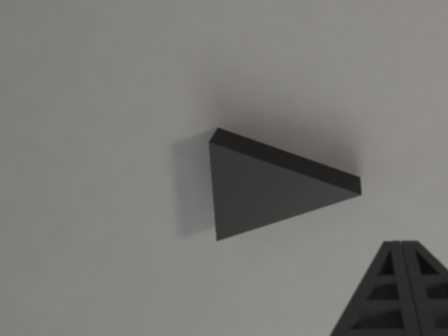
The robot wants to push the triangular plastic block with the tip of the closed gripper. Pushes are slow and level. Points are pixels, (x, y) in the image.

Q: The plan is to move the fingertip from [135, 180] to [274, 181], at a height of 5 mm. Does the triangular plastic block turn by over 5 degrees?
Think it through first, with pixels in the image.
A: In the image, it goes mostly right.
The center of mass is at [265, 184].
The push's line passes through the center of mass.
Pushing right, through the center of mass, slides it with almost no turn.
Answer: No
